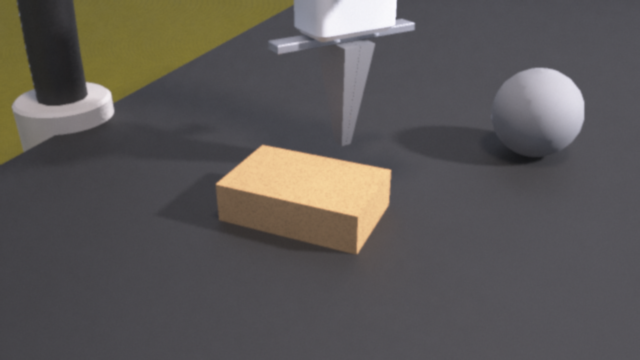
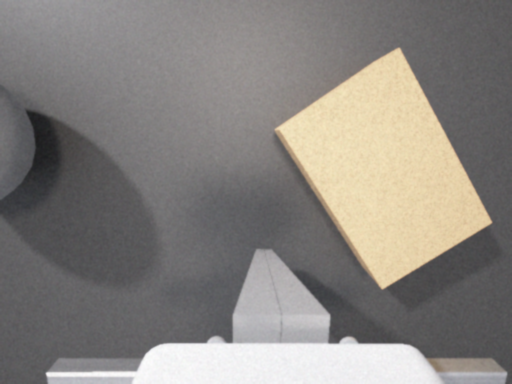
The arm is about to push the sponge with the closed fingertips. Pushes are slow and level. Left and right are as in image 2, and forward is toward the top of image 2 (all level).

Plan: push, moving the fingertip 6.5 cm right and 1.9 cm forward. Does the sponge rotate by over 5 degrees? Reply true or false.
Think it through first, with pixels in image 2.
The push goes from (263, 257) to (379, 223).
In image 2, it goes mostly right.
The center of mass is at (377, 174). Projected to the push's height, it's at (382, 175).
The push's line passes below the center of mass.
Pushing right, below the center of mass, turns it counterclockwise.
Answer: true
